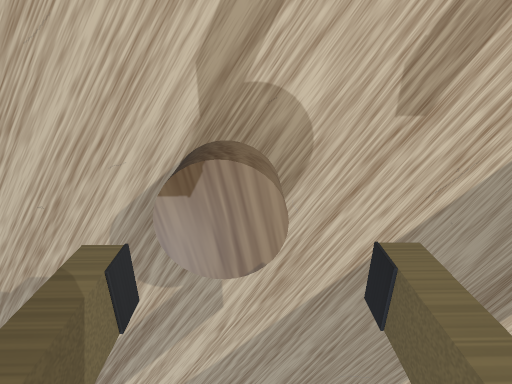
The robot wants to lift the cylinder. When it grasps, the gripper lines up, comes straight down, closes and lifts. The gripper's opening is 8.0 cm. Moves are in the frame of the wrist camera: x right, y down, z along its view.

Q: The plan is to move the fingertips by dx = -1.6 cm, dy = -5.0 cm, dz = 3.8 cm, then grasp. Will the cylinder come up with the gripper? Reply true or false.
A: false

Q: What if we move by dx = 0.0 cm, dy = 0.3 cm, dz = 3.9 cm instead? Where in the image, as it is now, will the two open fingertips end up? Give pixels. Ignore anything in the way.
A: [169, 257] and [336, 255]

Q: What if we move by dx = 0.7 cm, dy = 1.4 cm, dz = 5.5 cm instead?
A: [191, 269] and [341, 267]
